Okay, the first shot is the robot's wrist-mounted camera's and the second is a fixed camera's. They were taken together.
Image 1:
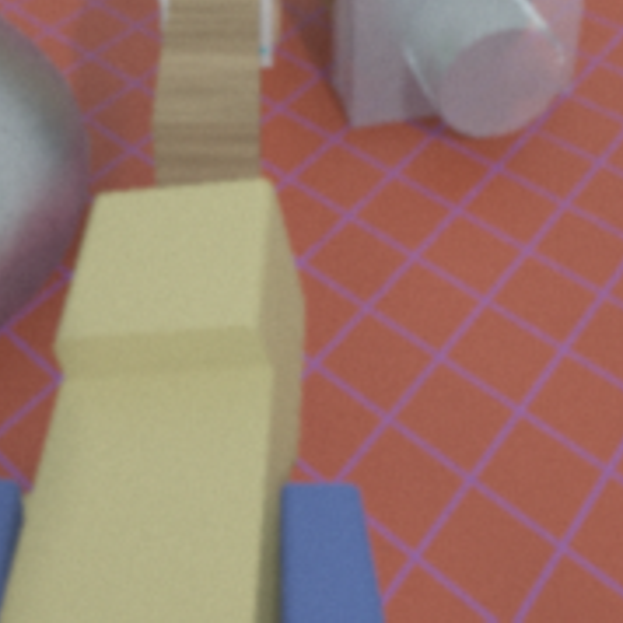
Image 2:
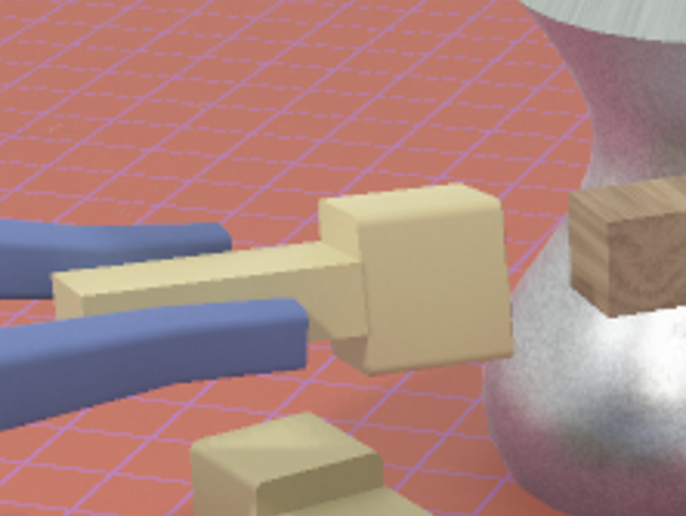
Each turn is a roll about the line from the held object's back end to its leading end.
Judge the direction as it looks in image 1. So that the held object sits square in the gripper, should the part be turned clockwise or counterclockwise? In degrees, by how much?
clockwise, 12°
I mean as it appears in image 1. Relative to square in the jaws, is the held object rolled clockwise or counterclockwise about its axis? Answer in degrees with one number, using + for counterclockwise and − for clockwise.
12
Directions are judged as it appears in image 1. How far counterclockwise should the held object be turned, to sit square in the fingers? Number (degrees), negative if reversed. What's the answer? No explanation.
-12
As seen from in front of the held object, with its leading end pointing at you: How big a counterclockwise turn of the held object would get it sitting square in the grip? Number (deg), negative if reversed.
12
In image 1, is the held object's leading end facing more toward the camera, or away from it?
away
